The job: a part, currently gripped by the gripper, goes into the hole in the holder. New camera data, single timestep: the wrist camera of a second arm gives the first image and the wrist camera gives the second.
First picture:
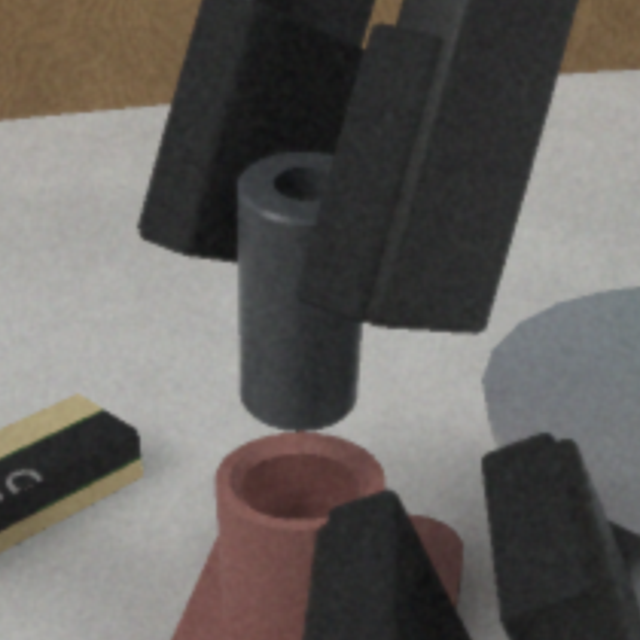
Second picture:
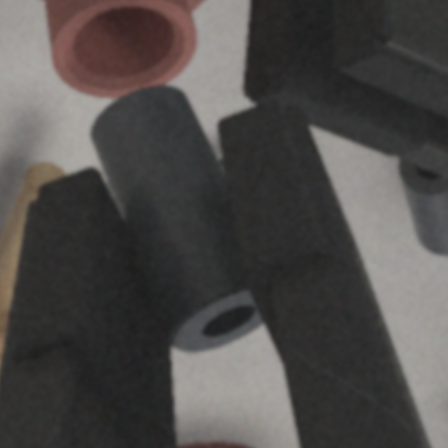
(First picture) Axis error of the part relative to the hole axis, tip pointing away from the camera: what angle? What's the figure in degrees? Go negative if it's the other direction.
12

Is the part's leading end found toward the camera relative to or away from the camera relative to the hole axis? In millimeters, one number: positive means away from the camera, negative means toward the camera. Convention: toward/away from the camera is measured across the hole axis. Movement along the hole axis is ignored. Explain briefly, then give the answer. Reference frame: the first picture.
The first picture: tip at (298, 390), hole at (299, 477)
The second picture: tip at (140, 119), hole at (125, 49)
Let g be the gap along the axis, d the offset away from the first picture's camera, and s the offset to the right in the first picture
s ≈ 0.0 mm
In the first picture it looks 11.2 mm out along the axis: 0.82 g + 0.58 d = 11.2
In the second picture it looks 10.2 mm out along the axis: 0.74 g - 0.39 d - 0.54 s = 10.2
Solving: g = 13.7 mm, d = -0.1 mm
Answer: -0.1

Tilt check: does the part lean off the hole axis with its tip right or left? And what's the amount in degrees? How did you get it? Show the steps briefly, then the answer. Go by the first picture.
Tip at (298, 390)
30 mm back along its center line: (305, 191)
If it were straight, that would be at (297, 168)
The difference has a component of 7.2 px right
At about 8.71 px/mm, that's 7.2 / 8.71 = 0.8 mm
Its rear end leans asin(0.8 / 30) = 2° that way, so its tip points left
Answer: Left, 2°
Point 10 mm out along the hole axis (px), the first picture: (299, 415)
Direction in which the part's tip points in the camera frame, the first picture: [-0.08, 0.84, 0.54]
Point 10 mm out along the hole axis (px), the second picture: (135, 99)
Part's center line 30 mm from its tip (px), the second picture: (225, 313)
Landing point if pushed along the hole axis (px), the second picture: (125, 49)
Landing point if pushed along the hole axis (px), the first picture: (299, 477)

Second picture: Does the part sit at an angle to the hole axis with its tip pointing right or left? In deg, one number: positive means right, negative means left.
-10

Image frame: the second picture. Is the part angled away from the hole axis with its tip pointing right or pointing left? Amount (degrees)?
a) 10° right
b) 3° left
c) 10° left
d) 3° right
c
